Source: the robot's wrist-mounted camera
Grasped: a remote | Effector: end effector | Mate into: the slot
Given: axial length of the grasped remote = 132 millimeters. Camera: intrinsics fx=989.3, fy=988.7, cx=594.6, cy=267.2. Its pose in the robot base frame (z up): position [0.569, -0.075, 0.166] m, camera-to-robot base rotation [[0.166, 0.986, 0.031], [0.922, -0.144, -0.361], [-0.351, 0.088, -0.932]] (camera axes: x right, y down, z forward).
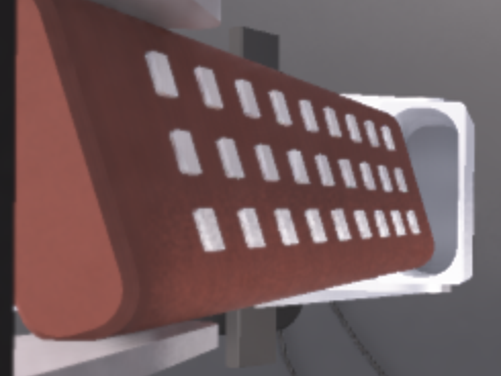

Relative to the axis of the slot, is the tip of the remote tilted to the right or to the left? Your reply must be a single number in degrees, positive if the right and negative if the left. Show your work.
Tip at [391, 191]
50 mm back along its center line: [317, 185]
If it were straight, that would be at [351, 175]
The difference has a component of 35.3 px to the left
At about 5.64 px/mm, that's 35.3 / 5.64 = 6.3 mm
Its tail end leans asin(6.3 / 50) = 7° that way, so its tip points to the right
Answer: 7

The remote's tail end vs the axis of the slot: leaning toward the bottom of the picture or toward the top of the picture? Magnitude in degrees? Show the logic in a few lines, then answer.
Tip at [391, 191]
50 mm back along its center line: [317, 185]
If it were straight, that would be at [351, 175]
The difference has a component of 9.4 px toward the bottom of the picture
At about 5.57 px/mm, that's 9.4 / 5.57 = 1.7 mm
Its tail end leans asin(1.7 / 50) = 2° that way, so its tip points toward the top of the picture
Answer: 2° down

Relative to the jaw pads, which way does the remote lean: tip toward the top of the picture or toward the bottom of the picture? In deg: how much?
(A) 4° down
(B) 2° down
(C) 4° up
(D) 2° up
D

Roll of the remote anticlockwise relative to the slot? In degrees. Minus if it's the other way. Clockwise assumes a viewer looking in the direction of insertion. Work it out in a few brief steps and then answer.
Across its tip, its midline runs from [369, 118] to [413, 264]
Matched to the slot, that would run from [392, 115] to [391, 267]
So it's rolled about 17° anticlockwise
Answer: 17

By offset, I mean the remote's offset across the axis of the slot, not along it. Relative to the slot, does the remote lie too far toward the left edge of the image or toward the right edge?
It lies too far toward the left edge.

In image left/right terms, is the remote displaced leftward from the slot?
Yes

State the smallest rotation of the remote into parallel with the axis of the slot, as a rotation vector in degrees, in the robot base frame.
[-7, -1, 0]

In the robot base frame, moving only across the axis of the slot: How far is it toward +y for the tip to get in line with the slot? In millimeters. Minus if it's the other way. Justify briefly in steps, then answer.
Move to the right ≈ 4.5 mm, along [0.17, 0.90, -0.41]
Move toward the bottom of the picture ≈ -0.9 mm, along [0.99, -0.15, 0.07]
y: 4.5 × 0.9 + -0.9 × -0.15 = 4.2 mm
Answer: 4.2

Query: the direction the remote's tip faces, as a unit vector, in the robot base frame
[-0.01, -0.29, -0.96]

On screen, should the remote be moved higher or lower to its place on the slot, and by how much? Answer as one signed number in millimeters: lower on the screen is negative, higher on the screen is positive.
+0.9 mm

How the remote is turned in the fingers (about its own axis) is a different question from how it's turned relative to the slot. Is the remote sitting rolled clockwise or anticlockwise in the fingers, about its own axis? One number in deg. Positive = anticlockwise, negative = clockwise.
17

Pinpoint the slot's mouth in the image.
[421, 192]

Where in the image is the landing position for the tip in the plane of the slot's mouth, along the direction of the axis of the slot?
[403, 196]
